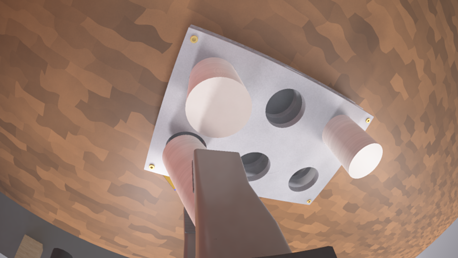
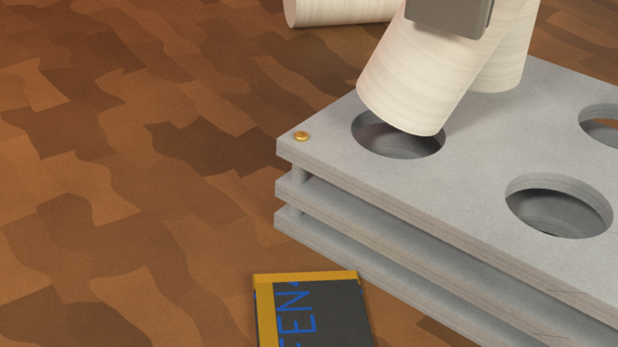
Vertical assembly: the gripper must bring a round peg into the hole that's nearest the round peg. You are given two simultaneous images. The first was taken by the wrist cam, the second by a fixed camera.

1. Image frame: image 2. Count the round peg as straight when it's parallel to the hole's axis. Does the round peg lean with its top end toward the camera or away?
away
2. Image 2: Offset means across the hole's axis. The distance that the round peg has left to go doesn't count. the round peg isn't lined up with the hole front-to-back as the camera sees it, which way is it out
back, away from the camera
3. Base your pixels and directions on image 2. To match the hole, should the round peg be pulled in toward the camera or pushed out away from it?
Pulled in
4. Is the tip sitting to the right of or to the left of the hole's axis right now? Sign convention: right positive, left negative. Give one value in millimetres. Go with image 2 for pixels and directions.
-1.1
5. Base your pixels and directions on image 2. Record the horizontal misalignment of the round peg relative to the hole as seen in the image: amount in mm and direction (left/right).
1.1 mm left
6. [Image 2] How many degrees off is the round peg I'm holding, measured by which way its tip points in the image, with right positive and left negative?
-22°
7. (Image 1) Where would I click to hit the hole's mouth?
(185, 149)
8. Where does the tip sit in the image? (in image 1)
(183, 155)
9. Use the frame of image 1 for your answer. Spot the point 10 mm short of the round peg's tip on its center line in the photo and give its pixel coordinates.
(188, 162)
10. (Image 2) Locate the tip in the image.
(398, 104)
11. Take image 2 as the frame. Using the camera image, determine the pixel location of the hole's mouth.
(398, 131)
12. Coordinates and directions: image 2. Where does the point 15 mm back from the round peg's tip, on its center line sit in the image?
(422, 66)
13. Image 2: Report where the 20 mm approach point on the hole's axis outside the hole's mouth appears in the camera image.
(406, 77)
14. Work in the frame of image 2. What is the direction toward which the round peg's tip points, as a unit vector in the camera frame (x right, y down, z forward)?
[-0.42, 0.73, 0.54]
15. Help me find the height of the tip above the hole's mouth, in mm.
8.9
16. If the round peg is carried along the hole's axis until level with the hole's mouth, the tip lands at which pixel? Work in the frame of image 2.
(395, 128)
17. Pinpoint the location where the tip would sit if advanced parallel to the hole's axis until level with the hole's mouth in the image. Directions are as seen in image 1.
(184, 147)
